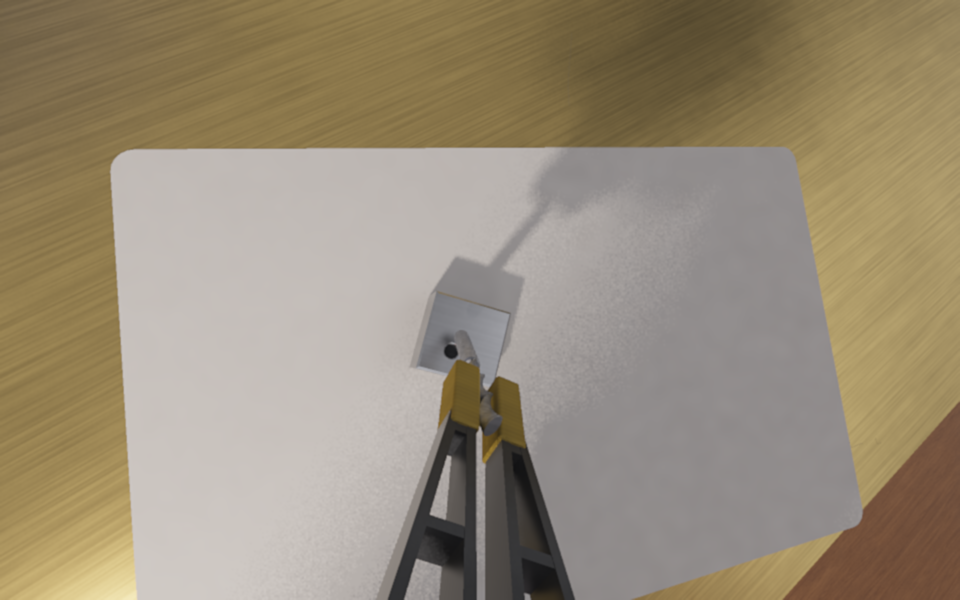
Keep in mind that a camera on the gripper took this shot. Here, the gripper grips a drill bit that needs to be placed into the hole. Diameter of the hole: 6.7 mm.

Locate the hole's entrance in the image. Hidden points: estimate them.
x=451, y=351
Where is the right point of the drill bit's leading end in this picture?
x=467, y=337
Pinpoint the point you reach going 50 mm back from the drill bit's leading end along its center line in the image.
x=476, y=379
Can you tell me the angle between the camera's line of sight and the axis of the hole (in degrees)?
12.6°
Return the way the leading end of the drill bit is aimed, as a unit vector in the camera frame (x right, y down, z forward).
[-0.13, -0.19, 0.97]
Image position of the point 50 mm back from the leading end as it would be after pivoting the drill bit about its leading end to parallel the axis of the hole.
x=499, y=329
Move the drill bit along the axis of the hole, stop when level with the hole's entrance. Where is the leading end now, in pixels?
x=454, y=338
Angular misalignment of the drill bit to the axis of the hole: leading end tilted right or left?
Right
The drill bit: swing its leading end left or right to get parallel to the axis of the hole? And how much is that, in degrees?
Left, 7.7°
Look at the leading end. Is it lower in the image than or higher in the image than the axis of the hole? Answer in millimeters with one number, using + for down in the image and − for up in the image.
-5.8
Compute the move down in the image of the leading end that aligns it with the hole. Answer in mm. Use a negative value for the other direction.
5.8
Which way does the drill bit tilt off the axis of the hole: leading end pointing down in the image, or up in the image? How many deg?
Up, 17.9°
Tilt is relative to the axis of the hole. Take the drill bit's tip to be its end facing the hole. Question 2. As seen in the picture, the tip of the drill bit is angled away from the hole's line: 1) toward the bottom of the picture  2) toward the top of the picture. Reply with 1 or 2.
2
